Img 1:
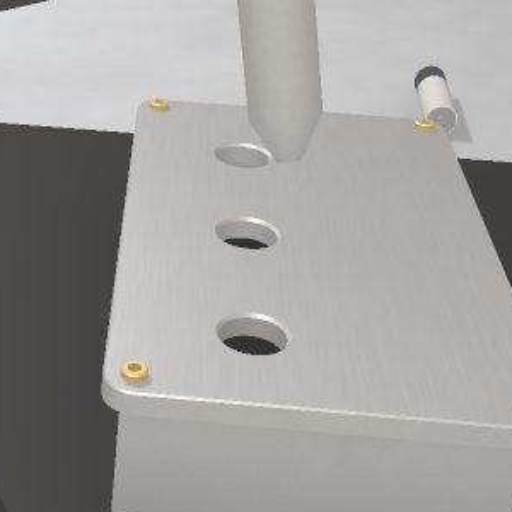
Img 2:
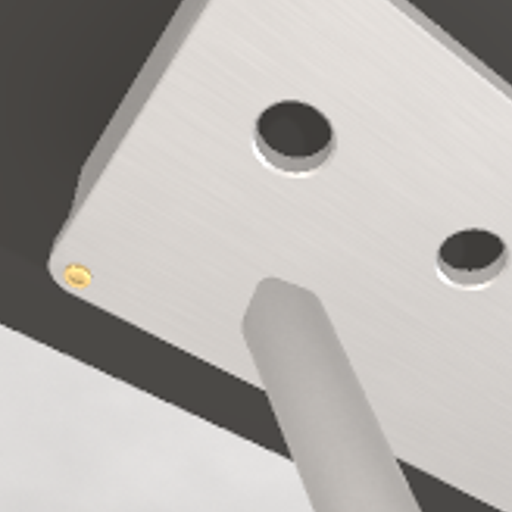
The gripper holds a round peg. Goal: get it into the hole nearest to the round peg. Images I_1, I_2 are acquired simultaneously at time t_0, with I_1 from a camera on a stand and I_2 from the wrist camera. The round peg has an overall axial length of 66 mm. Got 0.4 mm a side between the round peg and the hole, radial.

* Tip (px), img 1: (289, 160)
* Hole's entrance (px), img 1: (253, 333)
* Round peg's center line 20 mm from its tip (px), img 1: (278, 33)
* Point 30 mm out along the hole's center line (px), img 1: (277, 185)
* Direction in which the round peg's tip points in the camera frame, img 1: [0.15, 0.92, 0.36]
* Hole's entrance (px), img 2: (293, 140)
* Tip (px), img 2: (269, 288)
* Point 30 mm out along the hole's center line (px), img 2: (284, 264)
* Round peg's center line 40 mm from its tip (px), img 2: (359, 495)
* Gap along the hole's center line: 35.4 mm
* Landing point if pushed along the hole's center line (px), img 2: (282, 139)
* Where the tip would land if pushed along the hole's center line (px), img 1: (259, 338)

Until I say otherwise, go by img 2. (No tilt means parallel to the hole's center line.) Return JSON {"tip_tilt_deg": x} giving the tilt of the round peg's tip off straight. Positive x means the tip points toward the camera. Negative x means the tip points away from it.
{"tip_tilt_deg": -4}
